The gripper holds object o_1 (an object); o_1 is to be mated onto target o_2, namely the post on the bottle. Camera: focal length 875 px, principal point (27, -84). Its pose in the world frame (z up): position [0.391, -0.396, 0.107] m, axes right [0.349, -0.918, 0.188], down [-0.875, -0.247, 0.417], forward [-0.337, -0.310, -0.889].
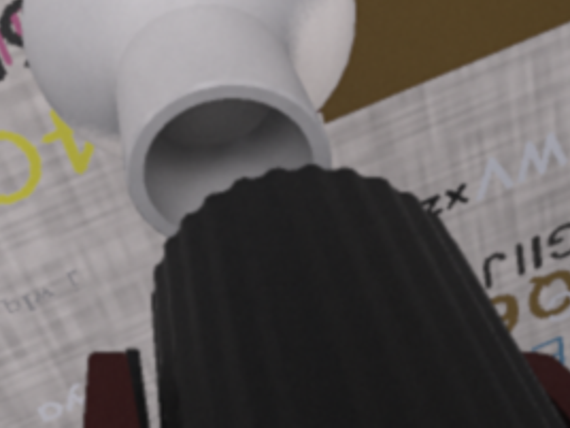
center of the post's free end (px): (228, 171)
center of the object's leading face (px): (306, 299)
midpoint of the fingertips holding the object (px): (311, 370)
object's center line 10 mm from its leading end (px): (339, 407)
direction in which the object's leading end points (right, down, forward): [0.08, -0.29, 0.95]
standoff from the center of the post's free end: 1.1 cm
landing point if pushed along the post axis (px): (274, 206)
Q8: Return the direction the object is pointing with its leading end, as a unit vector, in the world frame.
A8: [-0.04, -0.30, -0.95]
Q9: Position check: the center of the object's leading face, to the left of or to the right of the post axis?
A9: right
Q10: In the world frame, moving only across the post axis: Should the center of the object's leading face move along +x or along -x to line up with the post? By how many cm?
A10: +x, 0.2 cm
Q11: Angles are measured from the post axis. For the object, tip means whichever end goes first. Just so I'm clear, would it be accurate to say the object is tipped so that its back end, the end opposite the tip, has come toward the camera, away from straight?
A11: Yes
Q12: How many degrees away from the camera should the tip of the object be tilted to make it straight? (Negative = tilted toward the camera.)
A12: -4°
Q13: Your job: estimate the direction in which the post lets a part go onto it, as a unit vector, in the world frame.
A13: [0.00, -0.24, -0.97]
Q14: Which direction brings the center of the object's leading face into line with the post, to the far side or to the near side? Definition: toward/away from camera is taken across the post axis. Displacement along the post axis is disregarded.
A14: near side
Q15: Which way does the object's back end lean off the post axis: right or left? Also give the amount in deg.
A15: left, 1°
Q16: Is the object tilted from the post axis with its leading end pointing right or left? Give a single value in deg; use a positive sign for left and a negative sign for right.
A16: -1
